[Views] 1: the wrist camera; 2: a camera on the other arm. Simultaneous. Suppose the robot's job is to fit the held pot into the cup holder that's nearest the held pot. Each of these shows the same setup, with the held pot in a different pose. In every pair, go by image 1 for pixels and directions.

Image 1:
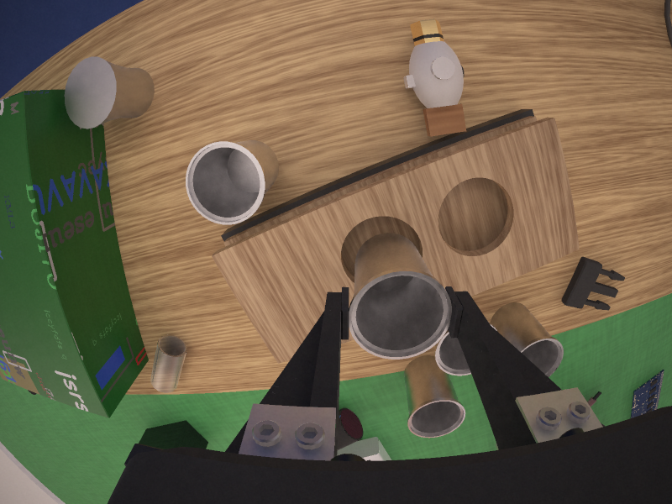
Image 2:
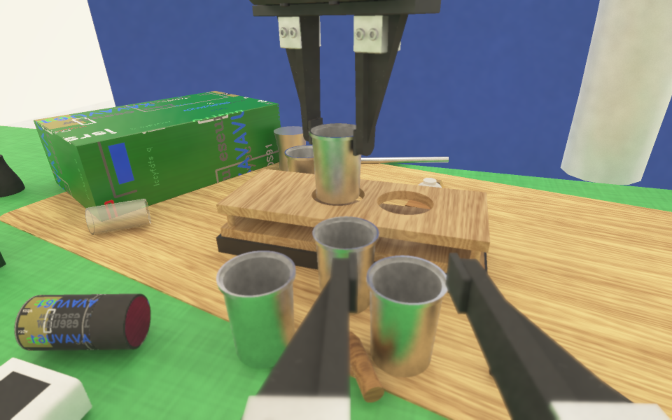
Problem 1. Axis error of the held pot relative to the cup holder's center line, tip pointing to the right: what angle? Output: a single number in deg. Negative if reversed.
0

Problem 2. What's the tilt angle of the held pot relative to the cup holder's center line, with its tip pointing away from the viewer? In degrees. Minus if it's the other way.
0

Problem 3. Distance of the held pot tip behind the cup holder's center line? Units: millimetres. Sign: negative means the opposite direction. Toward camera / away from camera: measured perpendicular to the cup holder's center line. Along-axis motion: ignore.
3.7
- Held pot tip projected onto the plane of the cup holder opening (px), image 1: (387, 262)

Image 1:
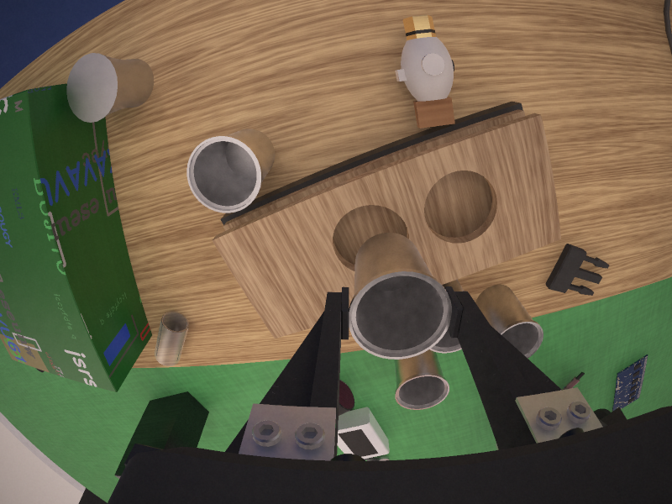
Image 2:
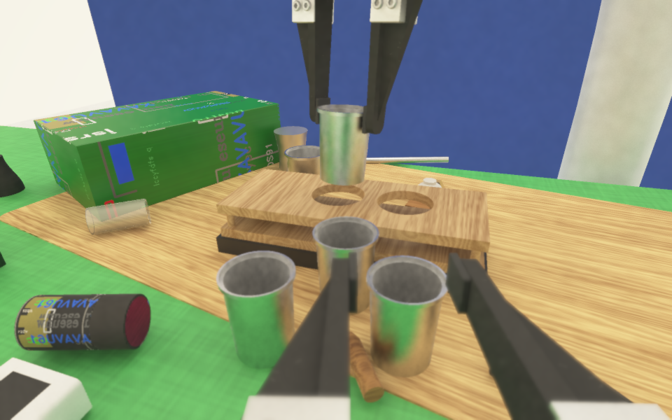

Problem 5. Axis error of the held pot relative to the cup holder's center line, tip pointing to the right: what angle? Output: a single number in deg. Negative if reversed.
-1

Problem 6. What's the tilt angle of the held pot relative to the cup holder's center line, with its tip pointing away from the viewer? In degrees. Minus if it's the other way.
5

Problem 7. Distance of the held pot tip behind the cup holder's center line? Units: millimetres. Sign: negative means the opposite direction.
4.8
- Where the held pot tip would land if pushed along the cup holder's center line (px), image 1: (384, 248)

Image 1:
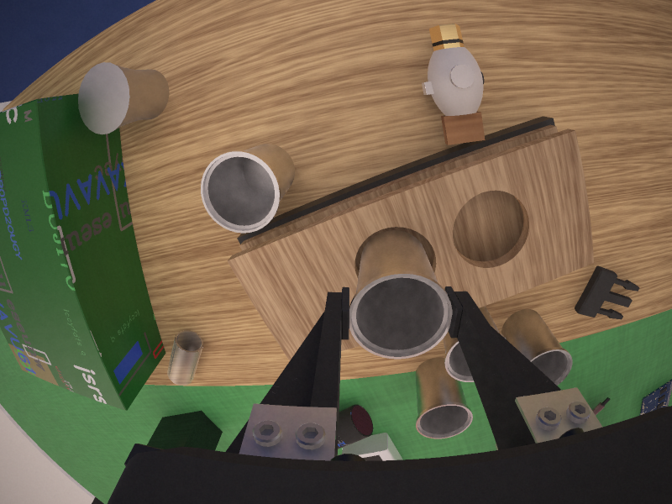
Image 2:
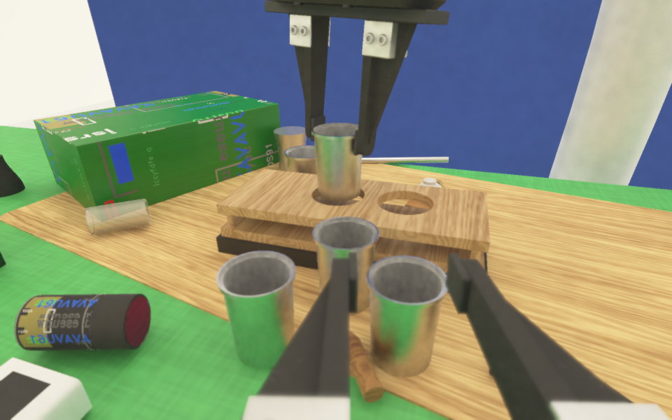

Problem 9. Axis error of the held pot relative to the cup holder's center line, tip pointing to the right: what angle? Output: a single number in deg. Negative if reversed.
0

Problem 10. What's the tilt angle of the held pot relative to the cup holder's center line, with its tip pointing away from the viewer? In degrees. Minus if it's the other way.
0

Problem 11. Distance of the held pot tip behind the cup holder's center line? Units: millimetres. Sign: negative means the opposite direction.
-2.4
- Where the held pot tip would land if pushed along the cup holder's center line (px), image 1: (393, 260)

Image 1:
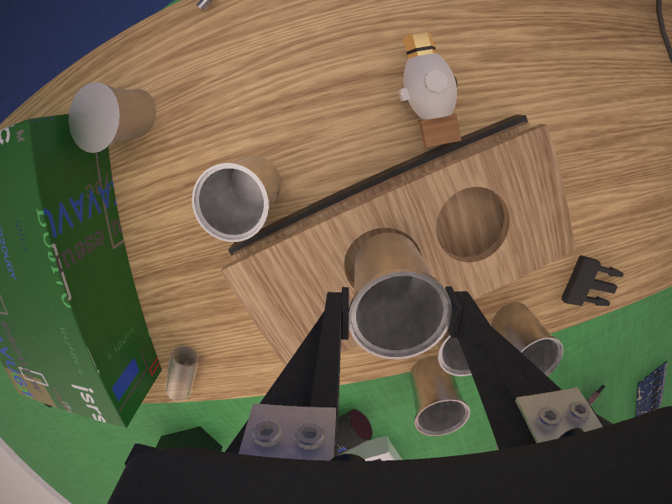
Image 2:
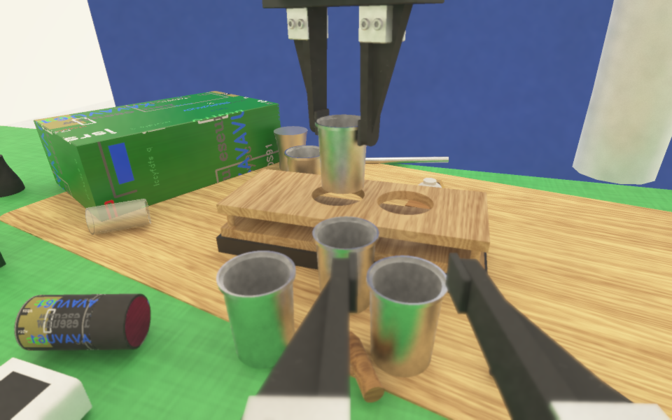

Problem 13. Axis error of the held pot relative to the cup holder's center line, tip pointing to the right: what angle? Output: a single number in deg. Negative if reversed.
0

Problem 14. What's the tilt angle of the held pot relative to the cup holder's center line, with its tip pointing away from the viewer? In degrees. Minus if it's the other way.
0

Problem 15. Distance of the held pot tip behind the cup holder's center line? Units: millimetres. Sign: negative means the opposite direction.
-3.1
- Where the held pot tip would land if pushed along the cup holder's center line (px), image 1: (386, 258)
